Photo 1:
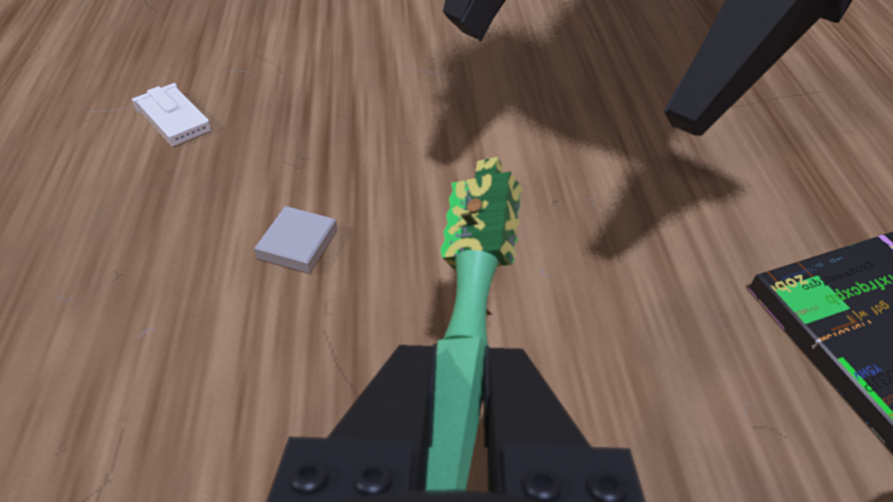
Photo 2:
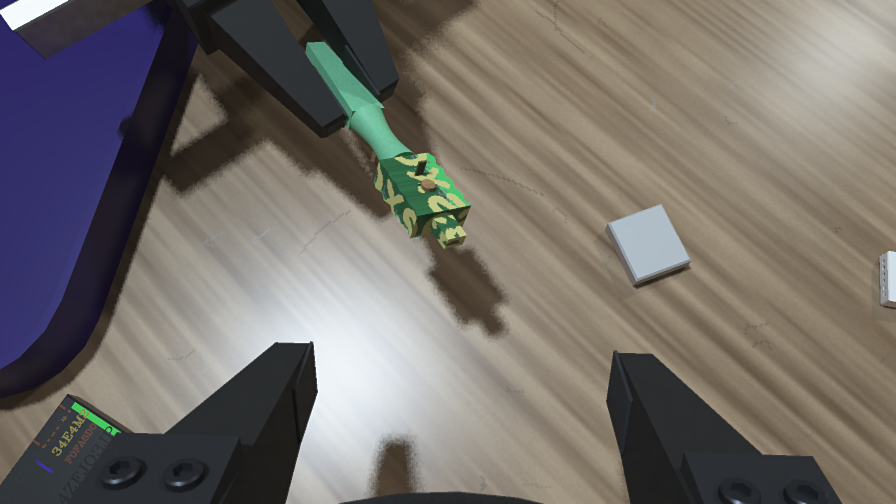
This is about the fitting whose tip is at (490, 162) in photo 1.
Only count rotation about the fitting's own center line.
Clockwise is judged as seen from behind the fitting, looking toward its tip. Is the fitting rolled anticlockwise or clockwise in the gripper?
anticlockwise
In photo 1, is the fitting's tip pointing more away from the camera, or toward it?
away
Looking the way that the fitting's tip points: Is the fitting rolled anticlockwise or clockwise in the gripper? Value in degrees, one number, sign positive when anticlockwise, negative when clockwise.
28
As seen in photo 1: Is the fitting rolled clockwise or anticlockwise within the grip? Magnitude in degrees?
28 degrees anticlockwise
